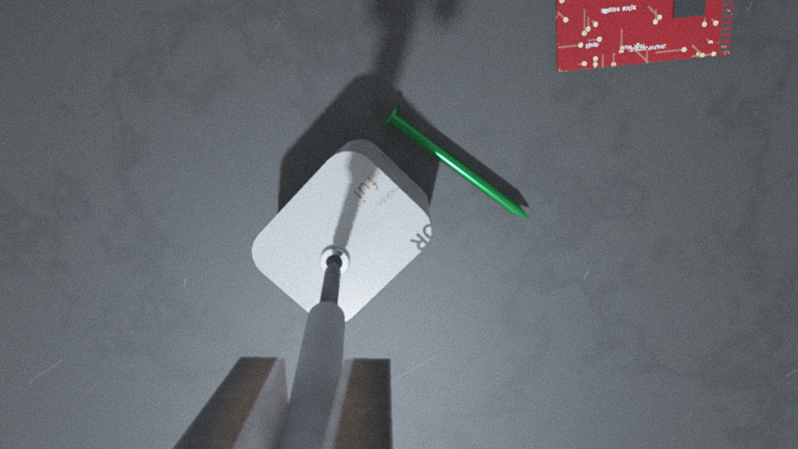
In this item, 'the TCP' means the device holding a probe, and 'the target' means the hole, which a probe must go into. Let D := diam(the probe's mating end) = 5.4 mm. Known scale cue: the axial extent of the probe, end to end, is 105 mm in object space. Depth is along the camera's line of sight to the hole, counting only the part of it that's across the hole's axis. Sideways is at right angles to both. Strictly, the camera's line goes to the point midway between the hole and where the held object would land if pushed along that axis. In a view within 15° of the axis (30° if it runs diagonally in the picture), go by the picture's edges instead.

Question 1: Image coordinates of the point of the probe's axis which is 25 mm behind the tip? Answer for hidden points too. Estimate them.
(330, 292)
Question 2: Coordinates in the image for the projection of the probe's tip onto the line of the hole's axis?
(334, 262)
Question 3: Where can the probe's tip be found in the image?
(334, 263)
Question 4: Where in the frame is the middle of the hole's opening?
(334, 262)
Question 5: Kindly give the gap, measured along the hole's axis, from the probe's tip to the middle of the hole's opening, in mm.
0.2 mm
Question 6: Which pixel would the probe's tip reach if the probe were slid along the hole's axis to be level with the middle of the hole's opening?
(334, 263)
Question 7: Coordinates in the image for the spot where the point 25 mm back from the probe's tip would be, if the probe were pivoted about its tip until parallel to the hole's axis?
(321, 292)
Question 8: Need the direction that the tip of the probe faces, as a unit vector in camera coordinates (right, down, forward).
[-0.07, -0.28, 0.96]
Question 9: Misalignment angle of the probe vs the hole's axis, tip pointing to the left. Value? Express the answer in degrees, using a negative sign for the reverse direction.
6
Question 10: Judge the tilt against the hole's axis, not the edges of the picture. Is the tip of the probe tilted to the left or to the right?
The tip is tilted to the left.
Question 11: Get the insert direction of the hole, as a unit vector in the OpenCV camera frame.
[0.04, -0.28, 0.96]
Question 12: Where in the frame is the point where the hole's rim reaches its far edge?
(330, 270)
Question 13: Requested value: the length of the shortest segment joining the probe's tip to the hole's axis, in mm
0.2 mm
